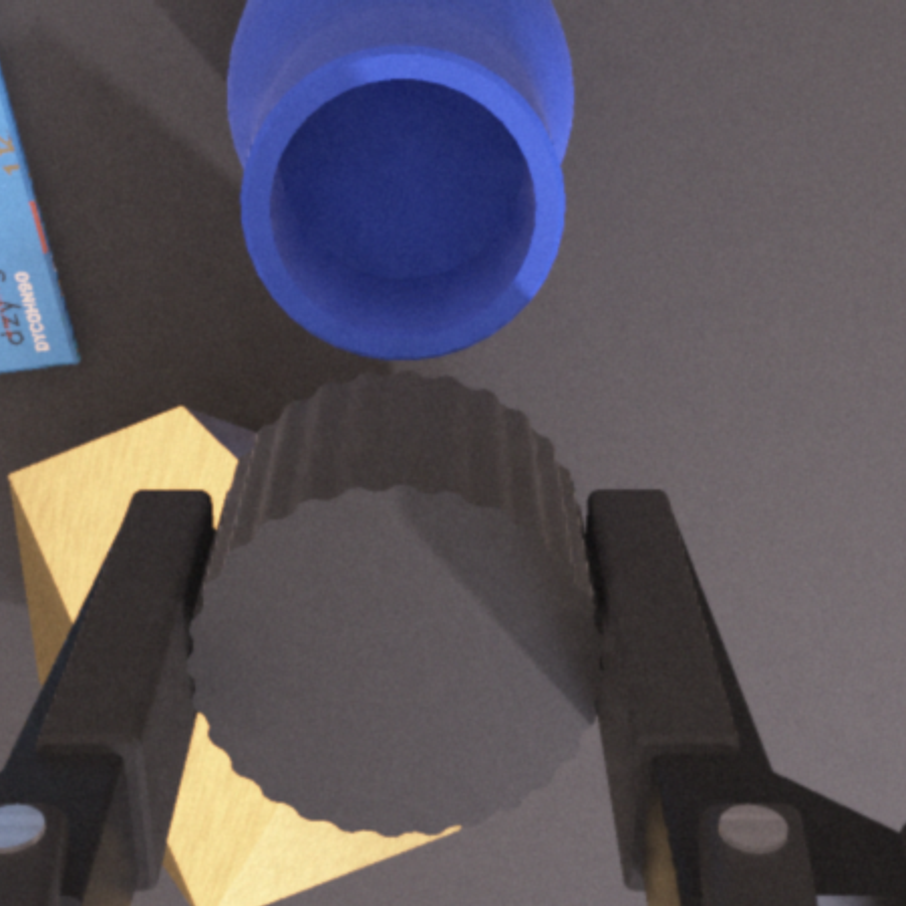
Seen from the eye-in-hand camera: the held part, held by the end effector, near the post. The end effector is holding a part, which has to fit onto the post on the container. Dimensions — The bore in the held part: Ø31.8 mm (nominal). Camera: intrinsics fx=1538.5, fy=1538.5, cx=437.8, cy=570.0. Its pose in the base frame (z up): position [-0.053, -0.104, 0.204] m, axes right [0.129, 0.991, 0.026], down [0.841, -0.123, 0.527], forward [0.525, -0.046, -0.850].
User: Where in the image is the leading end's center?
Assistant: (402, 538)

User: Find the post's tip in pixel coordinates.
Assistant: (403, 214)

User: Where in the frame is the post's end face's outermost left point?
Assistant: (247, 215)

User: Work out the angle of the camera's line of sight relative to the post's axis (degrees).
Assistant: 19

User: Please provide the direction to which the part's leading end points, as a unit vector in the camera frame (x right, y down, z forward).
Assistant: [0.00, -0.49, 0.87]

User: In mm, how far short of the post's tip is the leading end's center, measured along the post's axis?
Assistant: 3.3 mm

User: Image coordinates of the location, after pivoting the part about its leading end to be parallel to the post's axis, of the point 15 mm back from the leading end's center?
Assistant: (403, 618)

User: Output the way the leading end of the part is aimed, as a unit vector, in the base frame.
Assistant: [0.05, 0.02, -1.00]

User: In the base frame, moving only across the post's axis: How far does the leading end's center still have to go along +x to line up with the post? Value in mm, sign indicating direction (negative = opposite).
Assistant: -33.1

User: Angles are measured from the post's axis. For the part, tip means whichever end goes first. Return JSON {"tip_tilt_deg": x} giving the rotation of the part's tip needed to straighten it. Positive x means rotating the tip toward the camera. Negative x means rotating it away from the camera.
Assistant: {"tip_tilt_deg": 2}

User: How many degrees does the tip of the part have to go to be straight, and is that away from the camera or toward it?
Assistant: 2°, toward the camera

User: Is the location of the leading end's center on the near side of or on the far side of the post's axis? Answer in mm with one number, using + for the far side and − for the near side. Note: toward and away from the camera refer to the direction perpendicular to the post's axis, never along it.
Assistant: +33.5

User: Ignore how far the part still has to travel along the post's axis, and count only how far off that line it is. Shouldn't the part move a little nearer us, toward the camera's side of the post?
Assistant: Yes

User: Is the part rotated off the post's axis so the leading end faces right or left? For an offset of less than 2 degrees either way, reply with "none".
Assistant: none

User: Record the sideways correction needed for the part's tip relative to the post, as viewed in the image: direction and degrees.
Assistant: Left, 2°

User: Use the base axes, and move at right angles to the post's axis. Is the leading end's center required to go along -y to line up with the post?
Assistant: no
